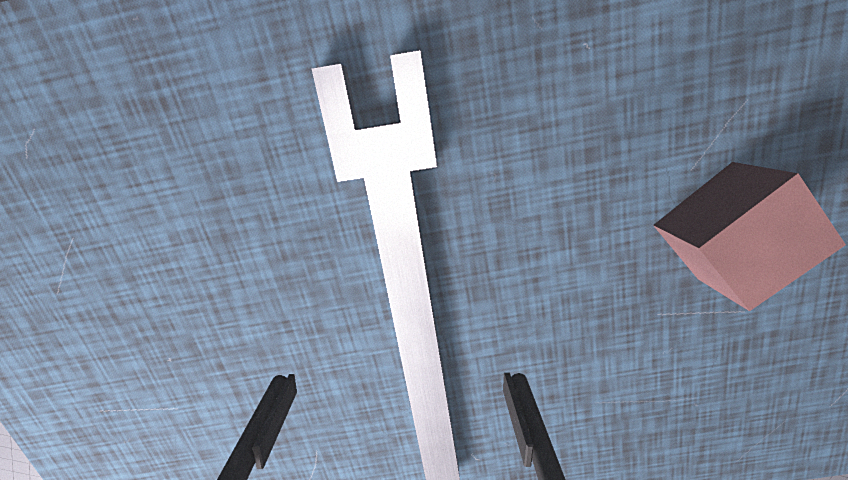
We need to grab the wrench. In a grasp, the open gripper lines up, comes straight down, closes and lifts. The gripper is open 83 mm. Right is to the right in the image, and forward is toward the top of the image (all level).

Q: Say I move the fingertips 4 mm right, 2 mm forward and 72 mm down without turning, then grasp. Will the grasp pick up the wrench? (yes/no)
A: yes
